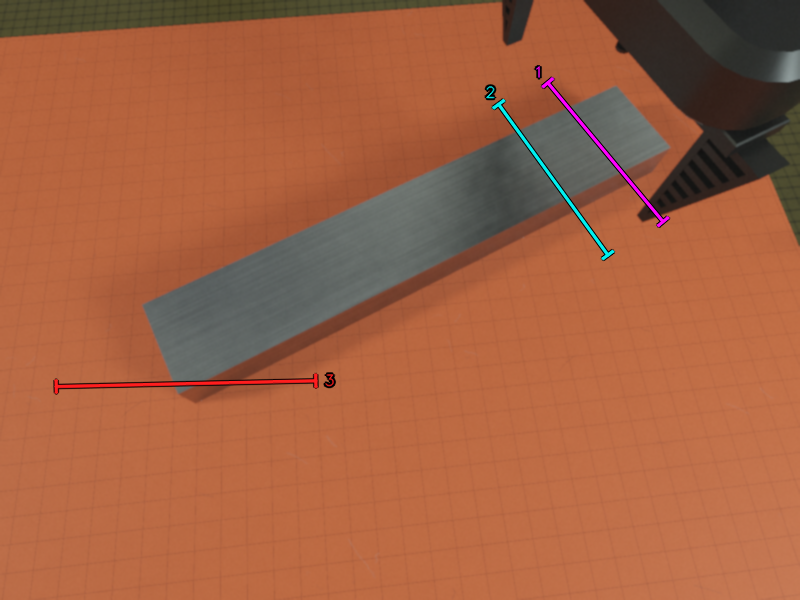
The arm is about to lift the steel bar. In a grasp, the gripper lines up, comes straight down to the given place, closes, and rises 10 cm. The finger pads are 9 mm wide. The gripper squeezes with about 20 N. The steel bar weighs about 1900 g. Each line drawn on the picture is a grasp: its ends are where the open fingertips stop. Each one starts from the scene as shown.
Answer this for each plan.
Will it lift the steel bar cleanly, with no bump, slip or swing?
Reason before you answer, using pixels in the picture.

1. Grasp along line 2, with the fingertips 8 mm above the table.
Open fingertips: (498, 104) and (607, 255)
Way in: clear.
The fingers overlap it by 13 mm from their tips.
Width at the pads: 44 mm
Once gripped, the pads press on it head-on.
Weight: about 1900 g
Center of mass: (422, 231), 75 mm horizontally from the middle of where it's gripped
That's more twist than the pads can resist.
Answer: No.

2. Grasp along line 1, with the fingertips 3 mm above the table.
Open fingertips: (547, 82) and (663, 221)
Way in: clear.
The fingers overlap it by 18 mm from their tips.
Width at the pads: 44 mm
Once gripped, the pads press on it head-on.
Weight: about 1900 g
Center of mass: (422, 231), 112 mm horizontally from the middle of where it's gripped
That's more twist than the pads can resist.
Answer: No.
